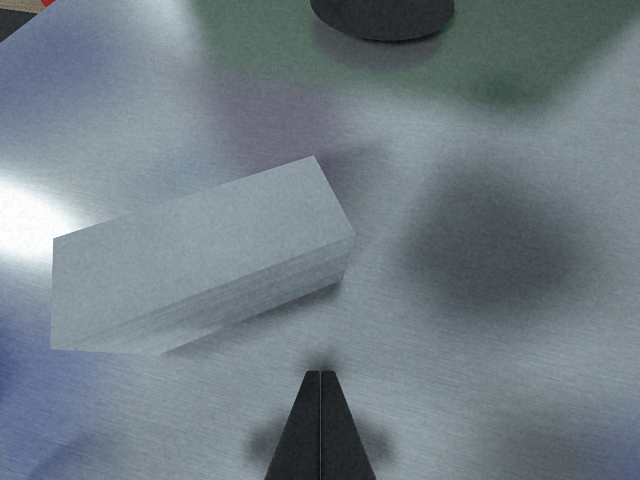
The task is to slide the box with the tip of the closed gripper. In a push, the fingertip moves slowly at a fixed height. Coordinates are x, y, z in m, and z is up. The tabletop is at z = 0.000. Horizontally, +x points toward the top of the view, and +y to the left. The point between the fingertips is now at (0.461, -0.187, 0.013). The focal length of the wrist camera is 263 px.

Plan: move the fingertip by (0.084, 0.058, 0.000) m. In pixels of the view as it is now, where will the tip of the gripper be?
(227, 227)

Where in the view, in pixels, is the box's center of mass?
(229, 263)

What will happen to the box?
It slides, and turns counterclockwise by about 25° (seen from above).
